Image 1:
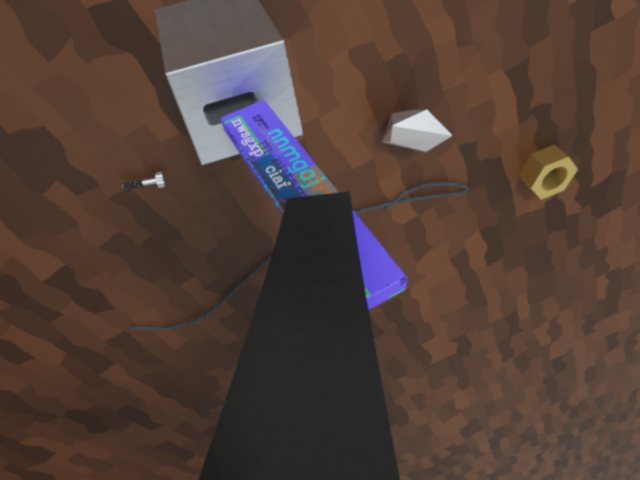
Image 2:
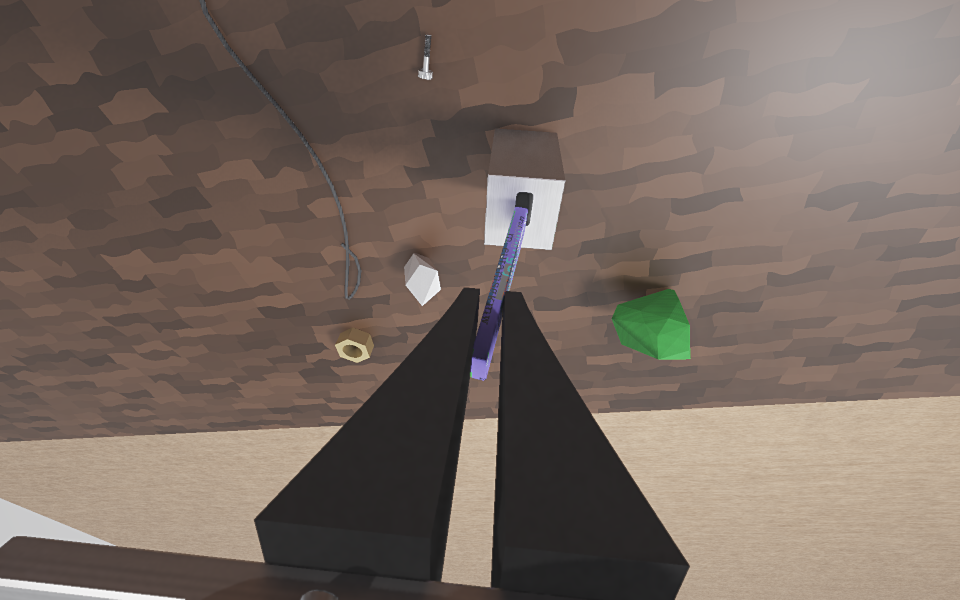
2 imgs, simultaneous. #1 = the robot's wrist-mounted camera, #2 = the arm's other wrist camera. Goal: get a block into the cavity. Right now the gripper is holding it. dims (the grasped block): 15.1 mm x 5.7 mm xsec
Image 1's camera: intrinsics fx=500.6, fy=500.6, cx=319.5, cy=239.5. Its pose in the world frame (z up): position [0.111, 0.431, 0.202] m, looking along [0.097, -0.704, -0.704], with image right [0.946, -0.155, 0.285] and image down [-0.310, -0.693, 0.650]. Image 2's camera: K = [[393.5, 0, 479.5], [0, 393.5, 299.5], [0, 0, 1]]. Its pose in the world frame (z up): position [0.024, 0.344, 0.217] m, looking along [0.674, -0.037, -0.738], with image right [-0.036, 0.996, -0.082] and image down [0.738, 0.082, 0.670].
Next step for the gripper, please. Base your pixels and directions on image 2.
Swing the block's rear end 10 degrees right and 10 degrees toward the camera, pivoting on its tip. Move the block 1 mm right and 3 mm toward the camera. Then guide it straight in.
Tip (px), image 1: (244, 115)
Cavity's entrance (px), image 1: (231, 108)
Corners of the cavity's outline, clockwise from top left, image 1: (201, 105), (254, 90), (260, 111), (208, 127)
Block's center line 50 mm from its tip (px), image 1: (323, 222)
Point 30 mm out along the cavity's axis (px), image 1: (249, 160)
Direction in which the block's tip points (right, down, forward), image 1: [-0.48, -0.68, 0.55]
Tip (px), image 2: (519, 220)
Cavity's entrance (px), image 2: (523, 209)
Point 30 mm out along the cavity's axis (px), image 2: (523, 247)
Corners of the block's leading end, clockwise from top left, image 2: (515, 206), (528, 208), (524, 233), (512, 231)
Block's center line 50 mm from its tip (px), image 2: (495, 308)
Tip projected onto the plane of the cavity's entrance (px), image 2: (520, 215)
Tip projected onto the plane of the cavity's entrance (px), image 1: (242, 109)
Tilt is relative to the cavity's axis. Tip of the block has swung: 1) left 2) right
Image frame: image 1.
1
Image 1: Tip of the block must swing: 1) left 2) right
2
